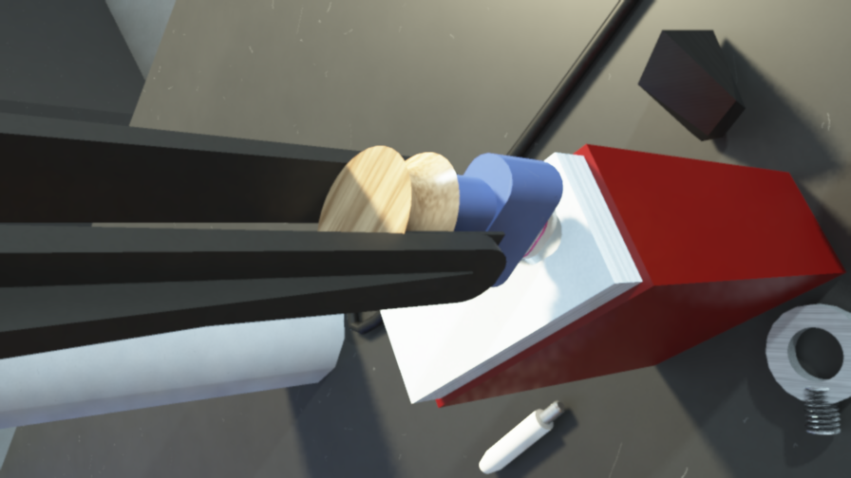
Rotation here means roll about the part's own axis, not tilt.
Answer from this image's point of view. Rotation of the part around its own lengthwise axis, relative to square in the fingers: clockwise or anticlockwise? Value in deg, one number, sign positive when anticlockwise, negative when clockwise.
4
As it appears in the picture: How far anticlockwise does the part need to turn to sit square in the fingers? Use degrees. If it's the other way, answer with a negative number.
-4
